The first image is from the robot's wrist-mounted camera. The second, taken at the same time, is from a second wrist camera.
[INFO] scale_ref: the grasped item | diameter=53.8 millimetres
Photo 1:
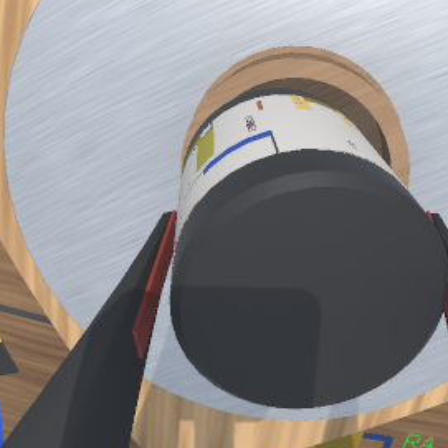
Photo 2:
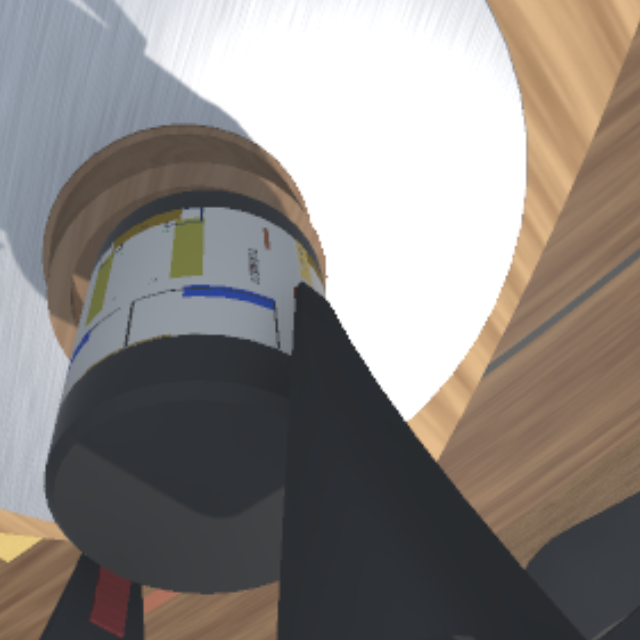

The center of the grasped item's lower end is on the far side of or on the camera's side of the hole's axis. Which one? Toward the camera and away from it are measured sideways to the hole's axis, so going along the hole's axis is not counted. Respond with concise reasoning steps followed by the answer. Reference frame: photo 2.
Photo 2: leading end at (207,289), hole at (189,296)
Photo 1: leading end at (275,177), hole at (295,174)
Let g be the gap along the axis, d the offset away from photo 2's camera, and s the offset to the right in photo 2
s ≈ 4.4 mm
In photo 2 it looks -0.6 mm out along the axis: 0.51 g + 0.86 d - 0.02 s = -0.6
In photo 1 it looks 1.3 mm out along the axis: 0.29 g - 0.77 d - 0.57 s = 1.3
Solving: g = 4.5 mm, d = -3.3 mm
So: camera's side
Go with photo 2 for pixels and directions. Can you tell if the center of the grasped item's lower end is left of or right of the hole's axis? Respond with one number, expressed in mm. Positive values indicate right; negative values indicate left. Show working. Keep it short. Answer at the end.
Leading end at (207,289), hole at (189,296)
Gap along the axis ≈ 4.5 mm
Pushed straight in, it lands at (204,280)
Its miss has a component of 18.5 px right
Scale that way ≈ 4.18 px/mm
Offset = 18.5 / 4.18 = 4.4 mm
So: 4.4
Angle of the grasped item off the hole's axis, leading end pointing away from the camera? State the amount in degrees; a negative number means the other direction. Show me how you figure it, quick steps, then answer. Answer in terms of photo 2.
If it were straight, the grasped item would be seen about 30° from end-on
It's seen about 33° from end-on
Its rear end leans 33 - 30 = 3° away from the camera, so its leading end points towards the camera
So: -3
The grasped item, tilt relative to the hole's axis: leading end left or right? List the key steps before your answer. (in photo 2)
Leading end at (207,289)
50 mm back along its center line: (203,440)
If it were straight, that would be at (247,423)
The difference has a component of 46.7 px left
At about 5.5 px/mm, that's 46.7 / 5.5 = 8.5 mm
Its rear end leans asin(8.5 / 50) = 10° that way, so its leading end points right
So: right
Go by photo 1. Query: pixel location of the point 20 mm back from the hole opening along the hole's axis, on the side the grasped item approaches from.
(294,196)
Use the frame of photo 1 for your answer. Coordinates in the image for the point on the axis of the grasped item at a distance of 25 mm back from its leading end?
(286,214)
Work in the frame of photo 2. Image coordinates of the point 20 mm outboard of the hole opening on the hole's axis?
(201,341)
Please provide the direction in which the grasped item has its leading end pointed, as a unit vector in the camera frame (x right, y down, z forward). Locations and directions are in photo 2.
[0.01, -0.60, 0.80]
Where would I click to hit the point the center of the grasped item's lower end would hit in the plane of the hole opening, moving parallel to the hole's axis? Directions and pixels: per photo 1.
(276,173)
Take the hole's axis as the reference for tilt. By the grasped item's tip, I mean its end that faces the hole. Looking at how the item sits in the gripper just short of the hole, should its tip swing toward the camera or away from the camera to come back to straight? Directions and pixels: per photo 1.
Its tip should swing 4° away from the camera.
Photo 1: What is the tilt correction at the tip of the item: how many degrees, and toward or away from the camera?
4° away from the camera
